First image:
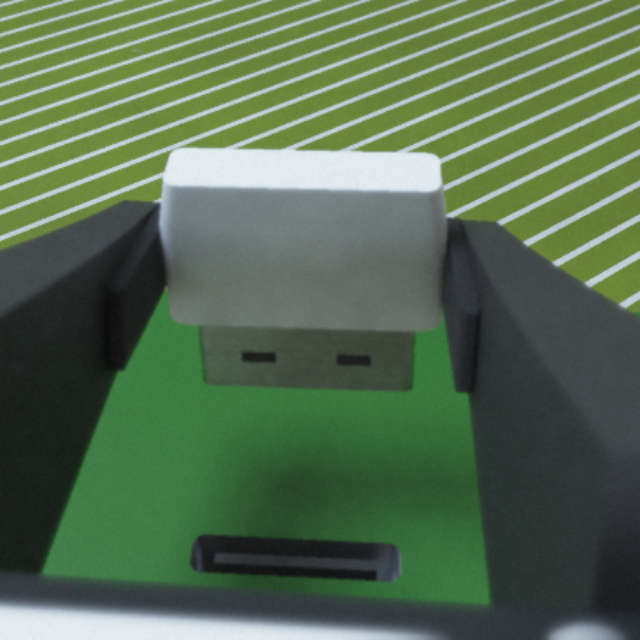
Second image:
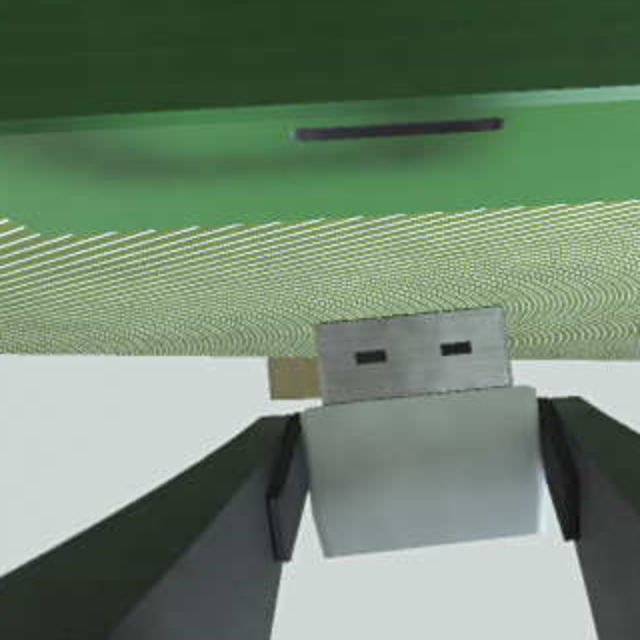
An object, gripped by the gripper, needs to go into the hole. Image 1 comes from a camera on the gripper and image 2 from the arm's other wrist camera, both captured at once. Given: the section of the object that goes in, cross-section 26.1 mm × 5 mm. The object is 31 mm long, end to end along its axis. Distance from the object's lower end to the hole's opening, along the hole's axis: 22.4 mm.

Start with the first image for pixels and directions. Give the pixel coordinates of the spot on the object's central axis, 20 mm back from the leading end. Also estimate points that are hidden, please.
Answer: (305, 250)
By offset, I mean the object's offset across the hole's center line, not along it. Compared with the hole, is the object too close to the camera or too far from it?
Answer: Too far
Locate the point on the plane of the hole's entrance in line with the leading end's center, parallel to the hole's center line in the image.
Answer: (306, 495)
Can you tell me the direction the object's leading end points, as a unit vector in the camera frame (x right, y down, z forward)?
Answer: [0.01, 0.84, 0.55]
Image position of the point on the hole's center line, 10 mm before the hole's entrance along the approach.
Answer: (296, 505)
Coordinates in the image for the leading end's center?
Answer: (308, 375)
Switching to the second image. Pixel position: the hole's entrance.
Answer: (398, 129)
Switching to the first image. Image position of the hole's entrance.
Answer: (295, 557)
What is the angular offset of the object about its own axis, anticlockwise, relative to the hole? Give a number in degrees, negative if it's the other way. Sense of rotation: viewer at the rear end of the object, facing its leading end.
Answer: -1
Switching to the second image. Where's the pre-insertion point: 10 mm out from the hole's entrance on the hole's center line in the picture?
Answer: (405, 209)
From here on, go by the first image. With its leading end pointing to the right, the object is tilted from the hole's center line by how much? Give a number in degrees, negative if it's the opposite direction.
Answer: 2
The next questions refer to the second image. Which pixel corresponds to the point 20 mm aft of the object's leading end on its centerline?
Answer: (426, 460)
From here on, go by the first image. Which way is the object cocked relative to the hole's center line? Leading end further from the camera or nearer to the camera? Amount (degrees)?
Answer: 1° further
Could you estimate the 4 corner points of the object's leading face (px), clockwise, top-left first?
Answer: (207, 357), (413, 364), (413, 393), (201, 386)
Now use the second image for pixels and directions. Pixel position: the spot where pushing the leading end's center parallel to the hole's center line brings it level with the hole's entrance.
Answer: (396, 151)
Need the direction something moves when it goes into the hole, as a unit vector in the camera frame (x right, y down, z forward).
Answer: [-0.08, -1.00, -0.04]
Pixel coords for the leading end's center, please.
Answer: (409, 315)
